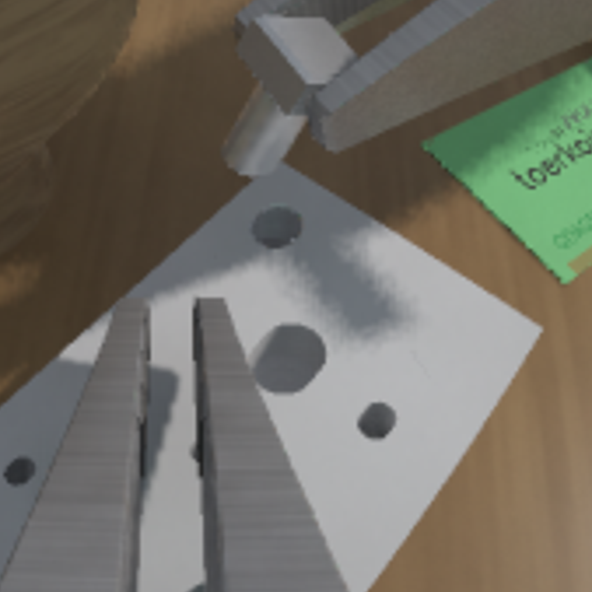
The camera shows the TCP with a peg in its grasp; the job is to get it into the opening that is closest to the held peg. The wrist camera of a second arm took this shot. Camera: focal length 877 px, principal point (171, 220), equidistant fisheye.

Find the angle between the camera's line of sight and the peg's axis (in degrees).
54
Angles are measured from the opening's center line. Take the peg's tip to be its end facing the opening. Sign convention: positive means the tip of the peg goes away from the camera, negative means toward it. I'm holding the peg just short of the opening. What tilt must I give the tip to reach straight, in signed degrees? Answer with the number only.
8
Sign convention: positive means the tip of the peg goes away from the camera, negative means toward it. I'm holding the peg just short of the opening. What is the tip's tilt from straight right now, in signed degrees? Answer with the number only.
-8
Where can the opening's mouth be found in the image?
(276, 226)
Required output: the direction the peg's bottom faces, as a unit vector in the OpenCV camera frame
[-0.37, 0.65, 0.67]
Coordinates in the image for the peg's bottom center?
(247, 160)
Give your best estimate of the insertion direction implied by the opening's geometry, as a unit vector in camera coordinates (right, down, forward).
[-0.05, 0.64, 0.76]
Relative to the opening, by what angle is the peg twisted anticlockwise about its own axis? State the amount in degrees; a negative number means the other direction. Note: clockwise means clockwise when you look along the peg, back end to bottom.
-20
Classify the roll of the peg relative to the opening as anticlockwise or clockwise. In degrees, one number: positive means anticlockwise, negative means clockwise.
-20
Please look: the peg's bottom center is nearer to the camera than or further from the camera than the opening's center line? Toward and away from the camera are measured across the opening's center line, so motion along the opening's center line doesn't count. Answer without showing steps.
Nearer
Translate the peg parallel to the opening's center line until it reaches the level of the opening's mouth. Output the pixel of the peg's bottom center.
(232, 246)
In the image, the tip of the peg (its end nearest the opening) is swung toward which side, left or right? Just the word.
left
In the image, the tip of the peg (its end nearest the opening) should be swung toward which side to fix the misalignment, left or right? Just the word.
right
